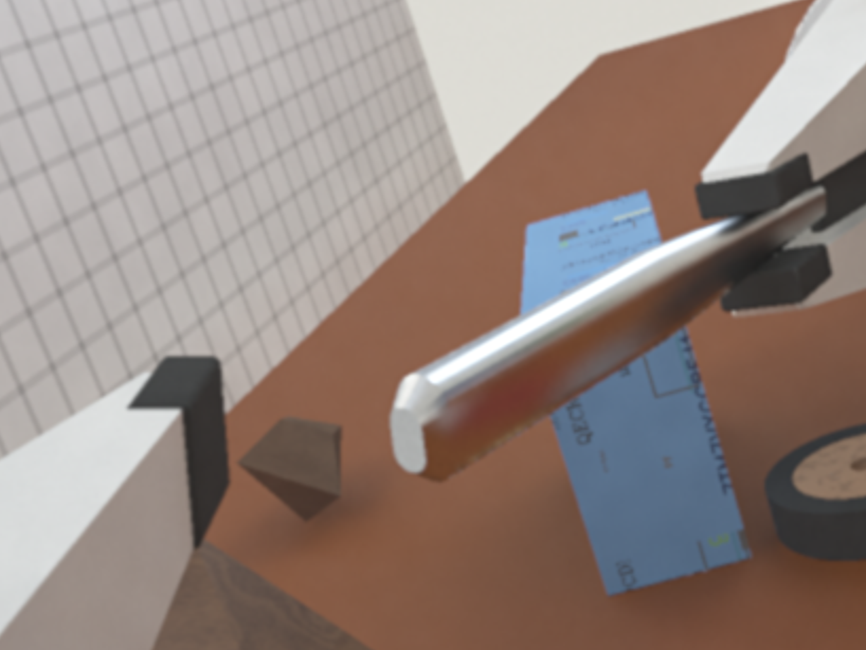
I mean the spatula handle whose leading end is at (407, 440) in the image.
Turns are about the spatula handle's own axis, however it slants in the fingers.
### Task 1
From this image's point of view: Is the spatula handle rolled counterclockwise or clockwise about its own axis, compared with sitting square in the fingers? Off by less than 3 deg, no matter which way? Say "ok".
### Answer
Clockwise
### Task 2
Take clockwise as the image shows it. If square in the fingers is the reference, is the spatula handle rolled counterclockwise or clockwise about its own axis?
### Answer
Clockwise
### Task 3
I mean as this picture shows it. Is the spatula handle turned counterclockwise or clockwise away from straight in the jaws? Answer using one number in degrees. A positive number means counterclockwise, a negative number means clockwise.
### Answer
-12
